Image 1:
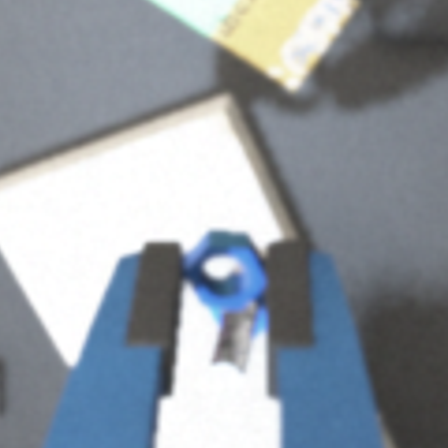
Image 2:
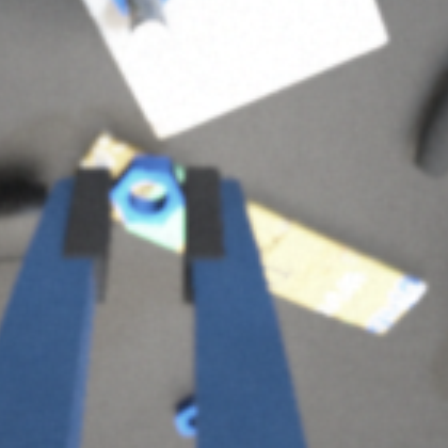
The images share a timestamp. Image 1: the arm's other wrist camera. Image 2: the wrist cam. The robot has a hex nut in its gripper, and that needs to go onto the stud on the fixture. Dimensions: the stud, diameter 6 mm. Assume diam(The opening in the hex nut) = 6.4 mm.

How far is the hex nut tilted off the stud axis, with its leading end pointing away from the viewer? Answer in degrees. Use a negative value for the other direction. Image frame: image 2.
3
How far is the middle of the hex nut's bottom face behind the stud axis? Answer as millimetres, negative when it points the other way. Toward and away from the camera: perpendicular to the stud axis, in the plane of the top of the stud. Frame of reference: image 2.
22.7
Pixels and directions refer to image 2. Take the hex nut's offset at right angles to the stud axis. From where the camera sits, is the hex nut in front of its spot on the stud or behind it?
behind
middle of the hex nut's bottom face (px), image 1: (225, 257)
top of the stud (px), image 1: (224, 381)
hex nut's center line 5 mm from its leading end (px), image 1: (224, 278)
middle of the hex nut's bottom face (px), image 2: (148, 180)
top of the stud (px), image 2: (151, 40)
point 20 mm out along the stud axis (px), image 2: (165, 111)
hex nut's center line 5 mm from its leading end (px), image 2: (147, 198)
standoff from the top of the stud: 3.1 mm
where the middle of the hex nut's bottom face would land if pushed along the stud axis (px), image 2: (147, 169)
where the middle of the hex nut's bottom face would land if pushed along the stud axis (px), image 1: (228, 246)
